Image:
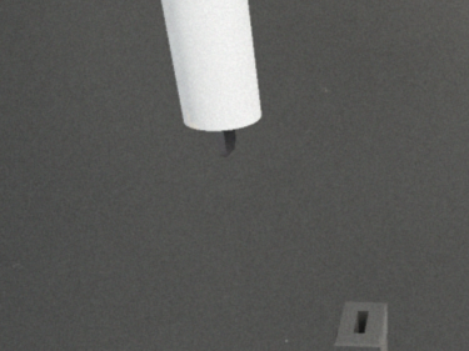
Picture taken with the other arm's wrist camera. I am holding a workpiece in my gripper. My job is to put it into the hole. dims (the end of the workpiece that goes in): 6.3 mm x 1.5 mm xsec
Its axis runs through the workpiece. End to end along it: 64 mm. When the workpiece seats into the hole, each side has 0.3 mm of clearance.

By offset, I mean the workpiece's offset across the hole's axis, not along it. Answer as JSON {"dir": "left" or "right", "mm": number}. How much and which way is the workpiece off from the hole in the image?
{"dir": "left", "mm": 21.5}
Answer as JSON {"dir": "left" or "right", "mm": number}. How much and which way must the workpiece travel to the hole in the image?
{"dir": "right", "mm": 21.5}
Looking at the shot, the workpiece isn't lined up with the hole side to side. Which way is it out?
Left
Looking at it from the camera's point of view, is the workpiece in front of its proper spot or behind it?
behind
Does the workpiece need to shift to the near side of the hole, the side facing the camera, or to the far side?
near
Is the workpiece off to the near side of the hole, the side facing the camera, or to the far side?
far
